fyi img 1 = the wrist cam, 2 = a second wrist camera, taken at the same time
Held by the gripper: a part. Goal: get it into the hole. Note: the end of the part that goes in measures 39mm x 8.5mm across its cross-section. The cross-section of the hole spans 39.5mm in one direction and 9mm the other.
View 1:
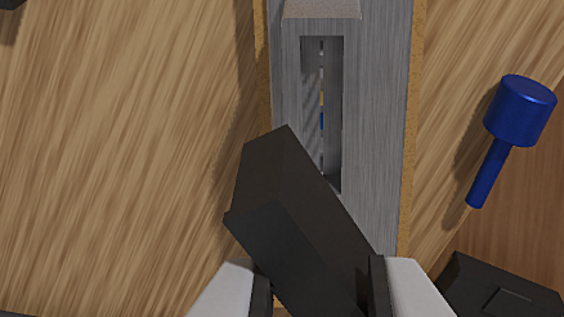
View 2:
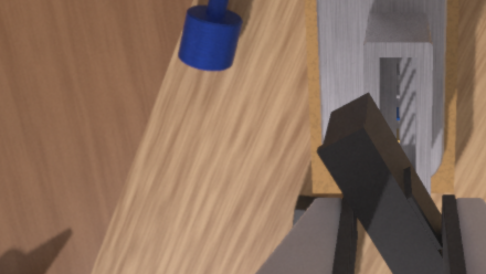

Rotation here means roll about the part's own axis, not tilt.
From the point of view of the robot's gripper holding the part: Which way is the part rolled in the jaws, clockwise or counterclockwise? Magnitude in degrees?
Counterclockwise, 28.8 degrees

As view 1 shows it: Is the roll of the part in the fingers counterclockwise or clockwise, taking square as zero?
Counterclockwise

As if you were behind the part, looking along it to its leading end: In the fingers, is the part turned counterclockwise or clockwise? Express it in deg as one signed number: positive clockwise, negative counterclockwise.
-28.8
